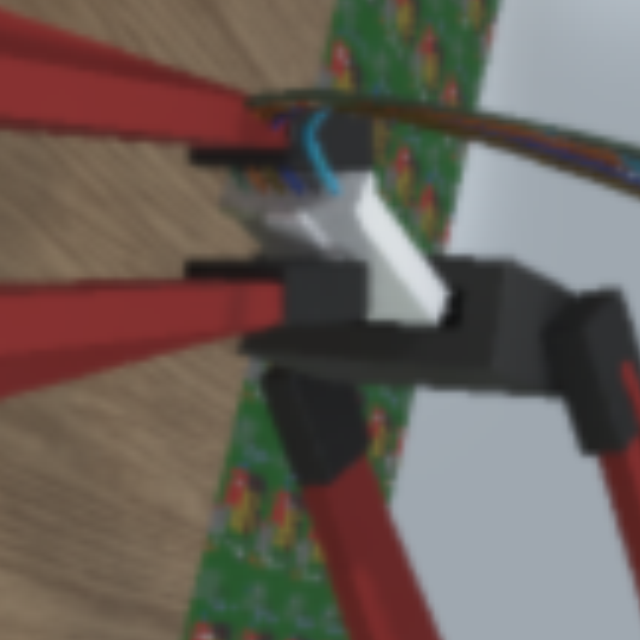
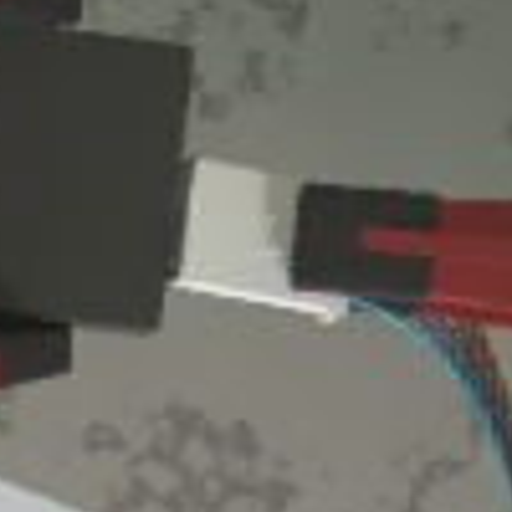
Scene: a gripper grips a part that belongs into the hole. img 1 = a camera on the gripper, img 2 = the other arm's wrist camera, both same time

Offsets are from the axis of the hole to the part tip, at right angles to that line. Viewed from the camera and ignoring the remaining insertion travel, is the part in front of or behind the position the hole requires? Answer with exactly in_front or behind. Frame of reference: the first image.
behind

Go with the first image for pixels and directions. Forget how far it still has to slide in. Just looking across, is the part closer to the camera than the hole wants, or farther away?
farther away

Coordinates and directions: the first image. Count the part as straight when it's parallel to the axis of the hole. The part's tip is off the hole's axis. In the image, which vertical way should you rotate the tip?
Up

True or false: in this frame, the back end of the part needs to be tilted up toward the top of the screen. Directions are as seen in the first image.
False
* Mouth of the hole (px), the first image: (399, 305)
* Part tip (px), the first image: (381, 304)
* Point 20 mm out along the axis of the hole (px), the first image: (323, 274)
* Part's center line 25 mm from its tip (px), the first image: (298, 200)
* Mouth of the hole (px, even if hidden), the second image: (166, 230)
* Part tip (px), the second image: (179, 219)
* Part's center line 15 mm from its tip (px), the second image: (271, 238)
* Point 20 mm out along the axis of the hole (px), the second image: (306, 250)
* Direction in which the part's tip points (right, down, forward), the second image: [-0.93, -0.17, -0.33]
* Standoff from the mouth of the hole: 2 mm
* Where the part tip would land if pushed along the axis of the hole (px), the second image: (168, 218)
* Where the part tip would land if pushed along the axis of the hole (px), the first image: (387, 306)

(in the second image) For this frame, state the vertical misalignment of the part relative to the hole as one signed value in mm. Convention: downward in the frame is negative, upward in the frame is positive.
+2 mm

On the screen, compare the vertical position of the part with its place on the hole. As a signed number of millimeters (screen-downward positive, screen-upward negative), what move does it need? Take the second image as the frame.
+2 mm

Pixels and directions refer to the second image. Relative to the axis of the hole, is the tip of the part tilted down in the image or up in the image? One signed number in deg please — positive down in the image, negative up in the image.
-3
